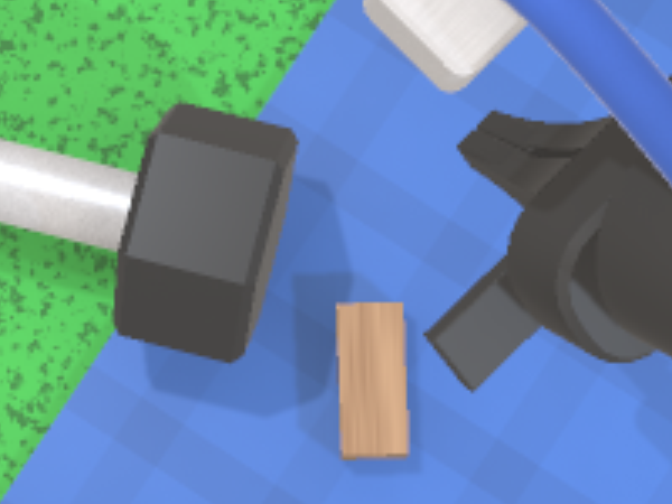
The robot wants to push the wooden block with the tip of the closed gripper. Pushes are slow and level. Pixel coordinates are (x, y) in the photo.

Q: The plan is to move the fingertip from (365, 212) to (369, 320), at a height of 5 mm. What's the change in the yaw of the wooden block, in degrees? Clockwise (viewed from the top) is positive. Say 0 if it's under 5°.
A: 0

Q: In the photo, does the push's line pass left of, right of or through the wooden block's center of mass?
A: Through it

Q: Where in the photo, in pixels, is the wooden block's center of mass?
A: (372, 381)

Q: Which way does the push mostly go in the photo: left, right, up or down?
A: down
